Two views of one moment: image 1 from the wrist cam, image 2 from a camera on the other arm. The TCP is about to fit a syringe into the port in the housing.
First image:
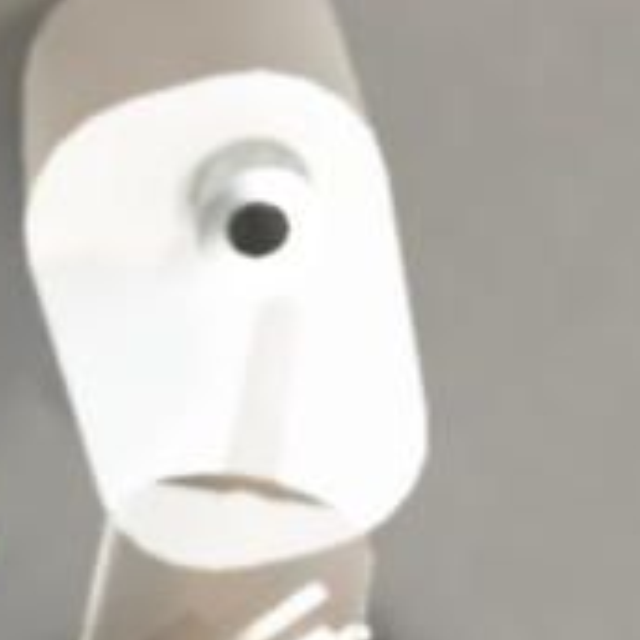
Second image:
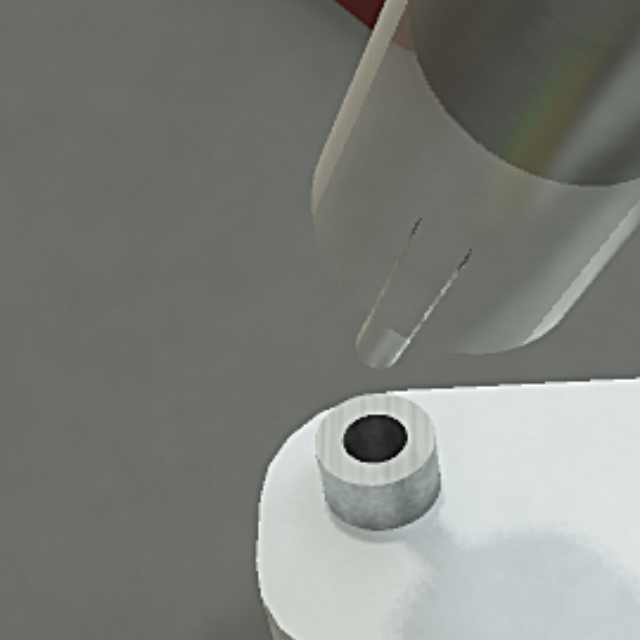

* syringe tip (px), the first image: [279, 309]
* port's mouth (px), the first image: [259, 230]
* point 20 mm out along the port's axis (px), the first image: [286, 362]
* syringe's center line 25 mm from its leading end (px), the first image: [229, 594]
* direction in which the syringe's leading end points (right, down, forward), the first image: [0.19, -0.91, 0.37]
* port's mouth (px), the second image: [375, 438]
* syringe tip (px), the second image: [377, 348]
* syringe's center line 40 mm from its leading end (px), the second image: [553, 57]
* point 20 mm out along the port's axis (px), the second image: [346, 263]
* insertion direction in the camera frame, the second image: [-0.01, 0.59, 0.81]
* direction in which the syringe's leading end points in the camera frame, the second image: [-0.38, 0.29, 0.88]
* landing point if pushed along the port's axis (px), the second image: [390, 435]
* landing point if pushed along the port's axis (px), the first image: [265, 243]

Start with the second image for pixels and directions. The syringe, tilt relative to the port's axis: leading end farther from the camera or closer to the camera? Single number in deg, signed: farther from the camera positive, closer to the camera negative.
+21

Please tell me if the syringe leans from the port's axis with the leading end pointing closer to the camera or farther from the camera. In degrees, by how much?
farther, 21°

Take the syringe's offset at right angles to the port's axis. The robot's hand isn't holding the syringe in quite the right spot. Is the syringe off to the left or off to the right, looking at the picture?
It's off to the right.

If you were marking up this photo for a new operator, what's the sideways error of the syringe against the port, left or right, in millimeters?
Right, 1.3 mm

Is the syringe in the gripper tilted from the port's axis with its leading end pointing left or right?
left

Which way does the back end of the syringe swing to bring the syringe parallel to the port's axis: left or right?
left
